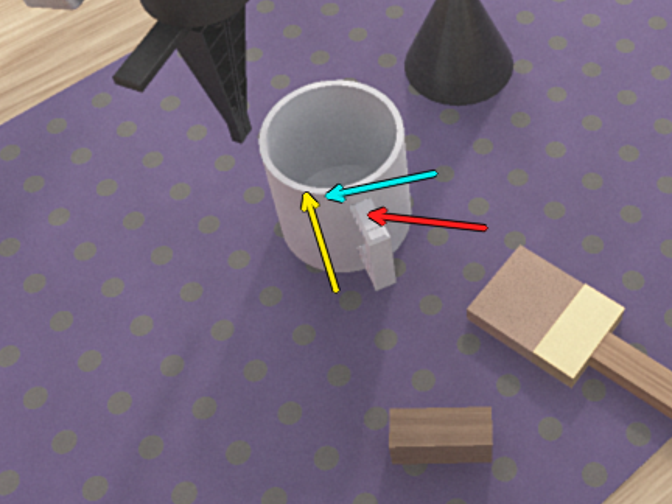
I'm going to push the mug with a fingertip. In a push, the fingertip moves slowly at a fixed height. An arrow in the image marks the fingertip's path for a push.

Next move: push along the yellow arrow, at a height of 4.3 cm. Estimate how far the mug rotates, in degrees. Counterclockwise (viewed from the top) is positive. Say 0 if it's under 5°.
-31
